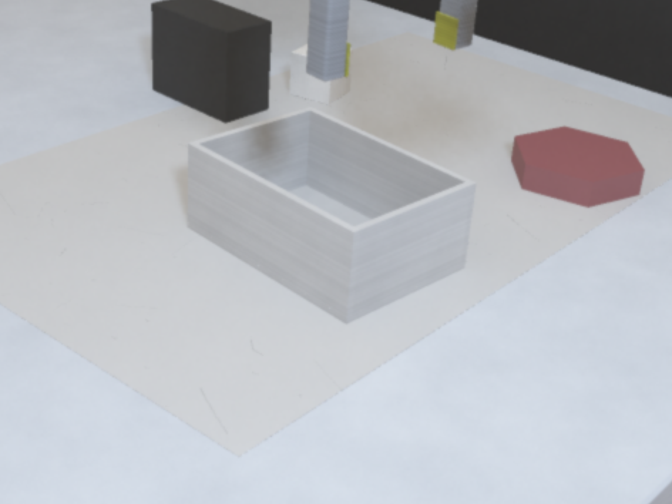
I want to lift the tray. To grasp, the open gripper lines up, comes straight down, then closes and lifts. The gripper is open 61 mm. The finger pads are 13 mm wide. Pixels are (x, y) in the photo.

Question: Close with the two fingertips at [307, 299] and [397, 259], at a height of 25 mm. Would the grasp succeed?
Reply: No.
